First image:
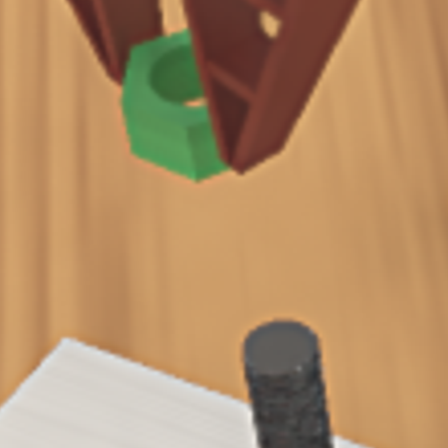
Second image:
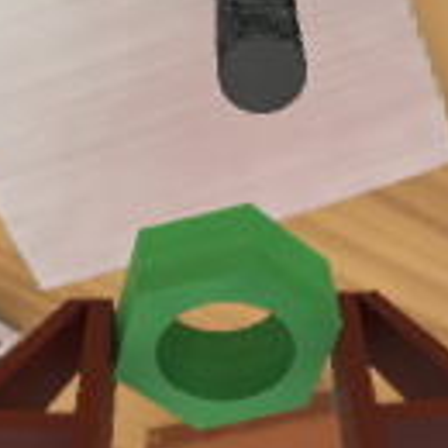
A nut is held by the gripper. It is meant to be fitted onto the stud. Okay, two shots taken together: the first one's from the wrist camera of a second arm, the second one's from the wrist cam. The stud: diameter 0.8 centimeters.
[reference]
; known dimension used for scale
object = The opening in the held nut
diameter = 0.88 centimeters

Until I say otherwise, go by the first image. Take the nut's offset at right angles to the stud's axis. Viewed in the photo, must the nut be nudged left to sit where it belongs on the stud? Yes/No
No
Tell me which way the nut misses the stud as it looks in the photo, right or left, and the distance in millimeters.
Left, 3.4 millimeters
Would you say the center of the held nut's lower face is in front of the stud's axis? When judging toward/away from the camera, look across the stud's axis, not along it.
No
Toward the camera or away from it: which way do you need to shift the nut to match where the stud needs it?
Toward
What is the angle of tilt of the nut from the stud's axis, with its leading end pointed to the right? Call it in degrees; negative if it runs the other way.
+1
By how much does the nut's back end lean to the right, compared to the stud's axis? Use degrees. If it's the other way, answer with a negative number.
-1
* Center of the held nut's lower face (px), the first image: (207, 129)
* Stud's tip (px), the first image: (279, 345)
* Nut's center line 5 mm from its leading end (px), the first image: (199, 88)
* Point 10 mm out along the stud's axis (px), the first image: (268, 271)
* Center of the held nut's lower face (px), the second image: (221, 284)
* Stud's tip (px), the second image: (262, 77)
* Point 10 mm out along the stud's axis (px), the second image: (269, 138)
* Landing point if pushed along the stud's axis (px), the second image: (216, 93)
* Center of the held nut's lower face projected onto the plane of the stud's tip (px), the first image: (243, 332)
